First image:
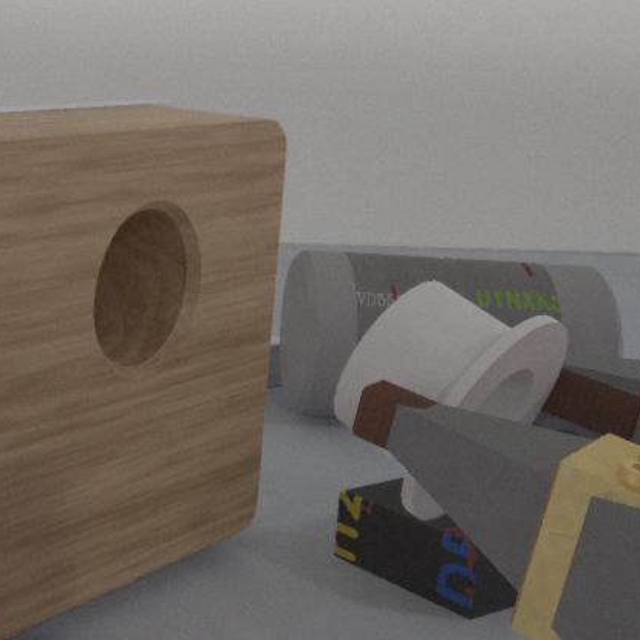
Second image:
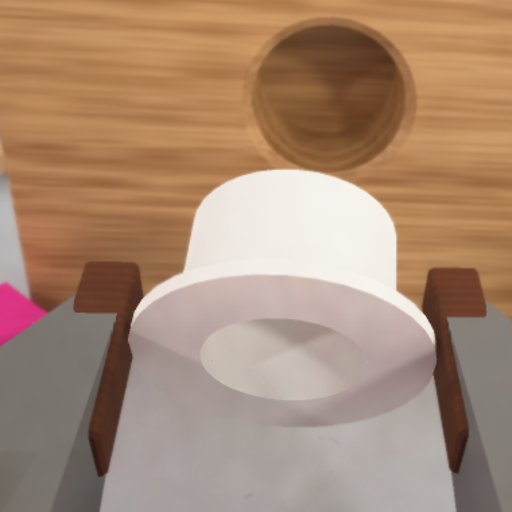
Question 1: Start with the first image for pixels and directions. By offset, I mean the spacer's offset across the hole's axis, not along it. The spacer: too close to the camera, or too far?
Too close

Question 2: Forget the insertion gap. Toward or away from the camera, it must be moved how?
Away from the camera

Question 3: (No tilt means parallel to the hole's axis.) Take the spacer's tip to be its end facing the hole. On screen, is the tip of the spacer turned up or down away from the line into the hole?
up

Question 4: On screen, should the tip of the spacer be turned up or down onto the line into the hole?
down

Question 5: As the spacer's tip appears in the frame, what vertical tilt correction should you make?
Tip tilted down

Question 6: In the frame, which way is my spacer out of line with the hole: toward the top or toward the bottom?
bottom

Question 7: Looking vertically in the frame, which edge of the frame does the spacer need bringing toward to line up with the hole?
The top edge

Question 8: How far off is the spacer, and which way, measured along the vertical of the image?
1.4 mm toward the bottom
